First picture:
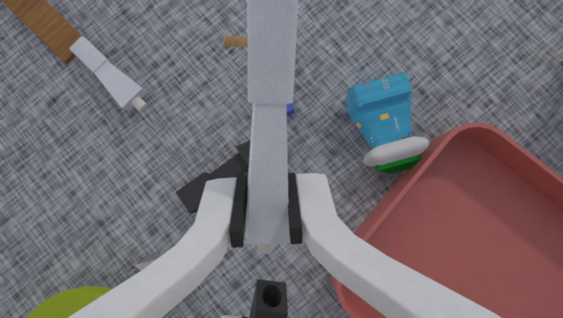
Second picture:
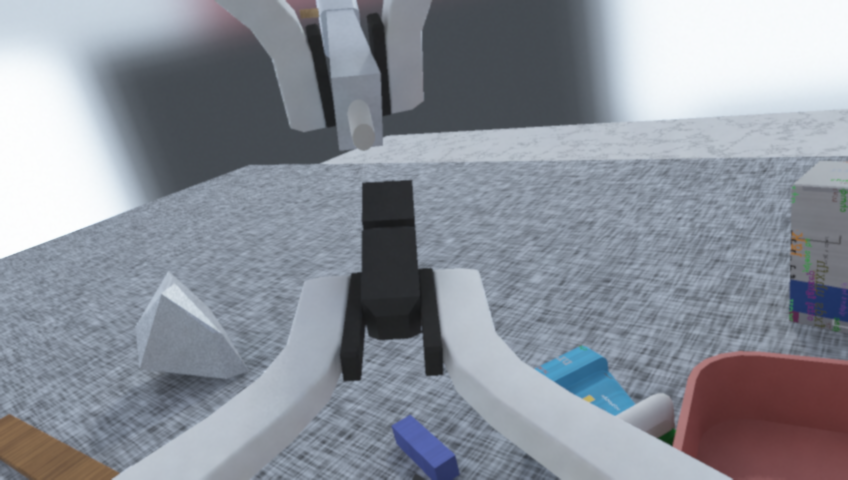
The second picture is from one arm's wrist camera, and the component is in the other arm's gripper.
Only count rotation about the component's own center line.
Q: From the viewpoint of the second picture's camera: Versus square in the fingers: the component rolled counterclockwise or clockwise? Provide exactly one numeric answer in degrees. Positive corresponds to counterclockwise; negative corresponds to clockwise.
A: -3.3
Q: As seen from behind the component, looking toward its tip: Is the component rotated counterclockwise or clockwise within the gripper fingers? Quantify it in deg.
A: 3.3° counterclockwise
